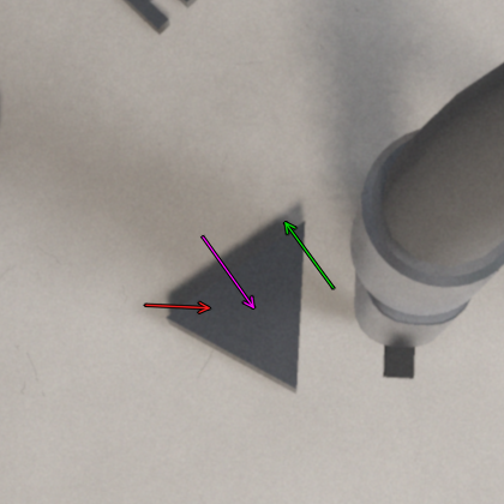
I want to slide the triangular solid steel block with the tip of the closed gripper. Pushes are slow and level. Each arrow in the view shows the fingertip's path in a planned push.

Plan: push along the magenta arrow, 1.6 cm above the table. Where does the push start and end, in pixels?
From (202, 236) to (253, 307)

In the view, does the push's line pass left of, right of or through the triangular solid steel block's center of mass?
Through it

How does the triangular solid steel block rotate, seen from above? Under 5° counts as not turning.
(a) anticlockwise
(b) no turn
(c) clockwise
b
